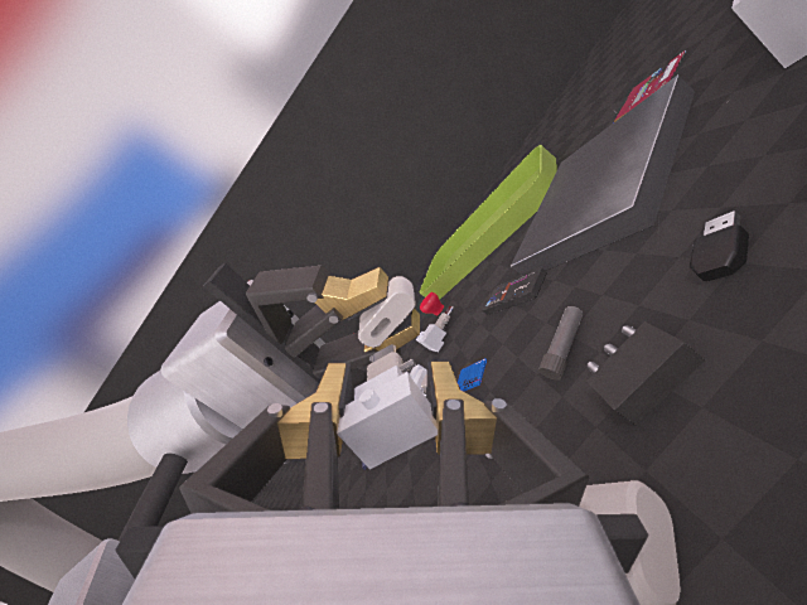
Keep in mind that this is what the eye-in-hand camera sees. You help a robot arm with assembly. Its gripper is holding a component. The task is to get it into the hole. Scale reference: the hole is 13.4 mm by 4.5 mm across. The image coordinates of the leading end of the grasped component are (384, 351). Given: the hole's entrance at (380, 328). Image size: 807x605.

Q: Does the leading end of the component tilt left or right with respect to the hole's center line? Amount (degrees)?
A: Left, 1°

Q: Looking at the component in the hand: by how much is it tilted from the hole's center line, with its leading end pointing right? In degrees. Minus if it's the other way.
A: -1

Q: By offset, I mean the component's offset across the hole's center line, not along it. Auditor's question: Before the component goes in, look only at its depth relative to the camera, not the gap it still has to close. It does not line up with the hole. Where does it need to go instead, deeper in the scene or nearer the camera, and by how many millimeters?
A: Nearer the camera, 5.2 mm

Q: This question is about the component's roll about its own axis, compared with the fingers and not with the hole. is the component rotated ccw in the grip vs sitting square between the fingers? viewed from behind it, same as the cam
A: yes

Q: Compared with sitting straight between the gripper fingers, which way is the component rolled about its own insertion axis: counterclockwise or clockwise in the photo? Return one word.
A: counterclockwise

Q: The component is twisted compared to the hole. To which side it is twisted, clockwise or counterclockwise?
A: Clockwise

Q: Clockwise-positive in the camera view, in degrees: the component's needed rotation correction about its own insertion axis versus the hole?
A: -21°

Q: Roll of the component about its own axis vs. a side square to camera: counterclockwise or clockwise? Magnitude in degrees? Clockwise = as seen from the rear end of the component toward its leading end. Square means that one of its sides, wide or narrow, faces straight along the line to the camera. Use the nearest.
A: Counterclockwise, 29°

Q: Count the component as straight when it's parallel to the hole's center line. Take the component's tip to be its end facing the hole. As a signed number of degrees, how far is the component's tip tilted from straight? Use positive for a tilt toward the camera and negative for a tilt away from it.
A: -6°

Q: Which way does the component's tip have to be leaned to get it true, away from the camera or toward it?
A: Toward

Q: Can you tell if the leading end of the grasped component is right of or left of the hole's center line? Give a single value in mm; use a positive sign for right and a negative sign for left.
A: 1.6

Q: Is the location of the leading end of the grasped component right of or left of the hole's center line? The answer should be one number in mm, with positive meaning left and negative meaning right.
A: -1.6
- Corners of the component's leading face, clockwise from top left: (372, 354), (392, 343), (395, 347), (375, 359)
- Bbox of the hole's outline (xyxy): [370, 317, 390, 337]
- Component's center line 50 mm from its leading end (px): (388, 428)
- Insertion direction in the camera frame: [-0.06, -0.50, 0.86]
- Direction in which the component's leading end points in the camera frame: [-0.08, -0.41, 0.91]
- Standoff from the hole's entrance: 11.5 mm
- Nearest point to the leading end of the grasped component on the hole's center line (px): (380, 342)
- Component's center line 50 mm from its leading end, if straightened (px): (385, 440)
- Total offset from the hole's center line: 5.5 mm
